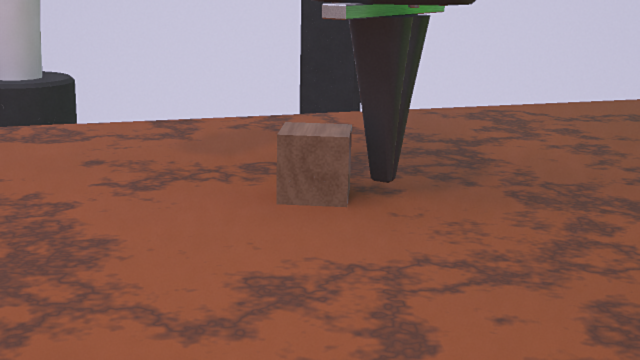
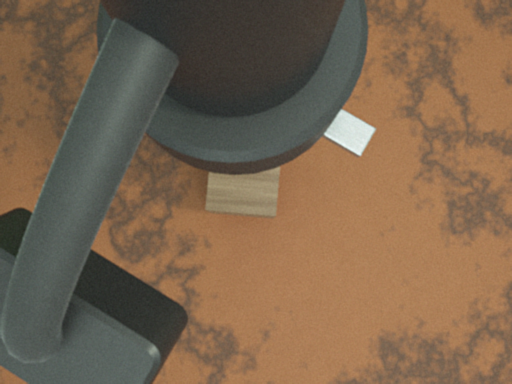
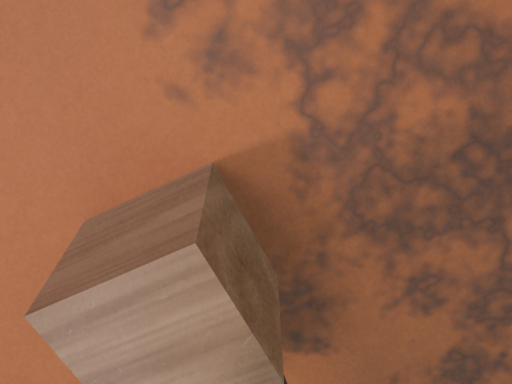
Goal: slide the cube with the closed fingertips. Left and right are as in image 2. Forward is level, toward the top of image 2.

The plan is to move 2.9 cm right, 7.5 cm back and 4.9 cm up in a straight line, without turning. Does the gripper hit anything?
Yes
